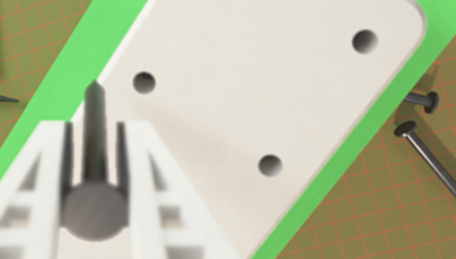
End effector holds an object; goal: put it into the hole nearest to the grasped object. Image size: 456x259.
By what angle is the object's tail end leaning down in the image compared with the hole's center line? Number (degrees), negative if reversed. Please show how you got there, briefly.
Tip at [94, 80]
30 mm back along its center line: [94, 159]
If it were straight, that would be at [62, 123]
The difference has a component of 36.2 px down in the image
At about 6.29 px/mm, that's 36.2 / 6.29 = 5.8 mm
Its tail end leans asin(5.8 / 30) = 11° that way, so its tip points up in the image
Final answer: +11
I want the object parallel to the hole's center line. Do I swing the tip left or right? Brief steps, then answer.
Tip at [94, 80]
30 mm back along its center line: [94, 159]
If it were straight, that would be at [62, 123]
The difference has a component of 30.6 px right
At about 6.43 px/mm, that's 30.6 / 6.43 = 4.8 mm
Its tail end leans asin(4.8 / 30) = 9° that way, so its tip points left
Final answer: right
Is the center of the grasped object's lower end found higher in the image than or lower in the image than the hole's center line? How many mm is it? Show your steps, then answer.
Tip at [94, 80], hole at [144, 82]
Gap along the axis ≈ 4.3 mm
Pushed straight in, it lands at [98, 76]
Its miss has a component of 5.1 px up in the image
Scale that way ≈ 4.64 px/mm
Offset = 5.1 / 4.64 = 1.1 mm
Final answer: higher, 1.1 mm
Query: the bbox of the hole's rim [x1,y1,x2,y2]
[132, 71, 155, 94]
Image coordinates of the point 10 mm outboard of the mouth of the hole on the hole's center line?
[140, 94]
